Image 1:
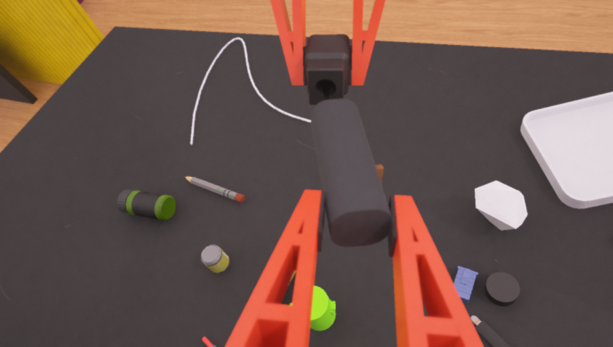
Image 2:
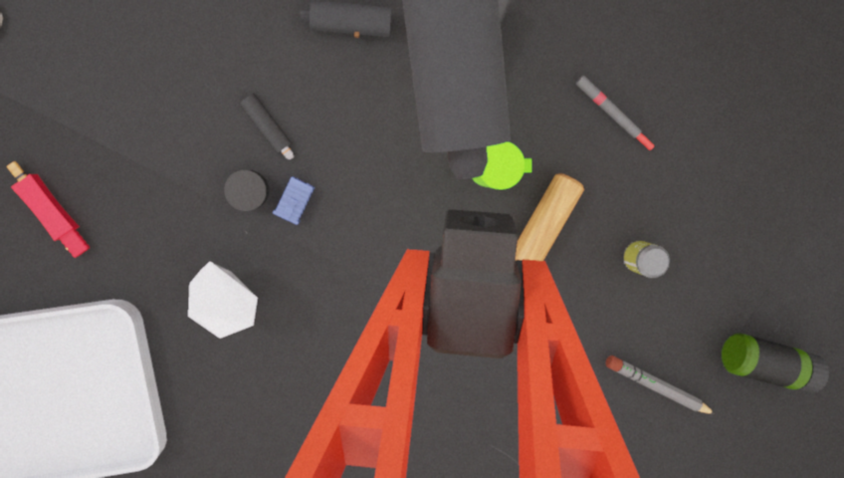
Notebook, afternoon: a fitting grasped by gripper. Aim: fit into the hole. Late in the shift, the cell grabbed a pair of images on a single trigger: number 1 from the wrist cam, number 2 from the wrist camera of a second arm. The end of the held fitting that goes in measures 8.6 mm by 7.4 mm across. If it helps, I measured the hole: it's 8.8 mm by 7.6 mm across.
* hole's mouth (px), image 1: (325, 88)
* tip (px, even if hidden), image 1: (331, 107)
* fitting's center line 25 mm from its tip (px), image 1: (343, 155)
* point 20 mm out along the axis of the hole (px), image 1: (321, 123)
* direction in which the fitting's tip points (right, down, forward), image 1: [-0.10, -0.71, 0.70]
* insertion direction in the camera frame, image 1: [0.10, -0.72, 0.69]
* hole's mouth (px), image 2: (480, 220)
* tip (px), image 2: (469, 176)
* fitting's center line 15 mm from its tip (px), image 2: (460, 94)
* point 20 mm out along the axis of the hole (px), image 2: (490, 111)
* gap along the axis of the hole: 7.8 mm
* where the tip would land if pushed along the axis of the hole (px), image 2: (466, 216)
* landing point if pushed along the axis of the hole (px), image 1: (332, 94)

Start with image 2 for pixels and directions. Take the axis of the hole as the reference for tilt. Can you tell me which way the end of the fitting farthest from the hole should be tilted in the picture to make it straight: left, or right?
Right

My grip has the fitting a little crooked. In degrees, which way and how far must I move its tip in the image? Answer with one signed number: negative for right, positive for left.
11°

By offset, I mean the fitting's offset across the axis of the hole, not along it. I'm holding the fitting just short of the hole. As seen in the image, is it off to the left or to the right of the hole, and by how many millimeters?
To the left, 2.7 mm

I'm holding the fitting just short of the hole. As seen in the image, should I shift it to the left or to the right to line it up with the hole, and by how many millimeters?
To the right, 2.7 mm

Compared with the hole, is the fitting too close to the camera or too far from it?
Too far

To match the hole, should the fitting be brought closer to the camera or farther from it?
Closer

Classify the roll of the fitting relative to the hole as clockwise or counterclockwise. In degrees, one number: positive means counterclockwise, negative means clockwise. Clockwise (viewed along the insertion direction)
-3

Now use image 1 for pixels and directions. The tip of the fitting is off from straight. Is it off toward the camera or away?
away

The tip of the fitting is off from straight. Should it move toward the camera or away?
toward
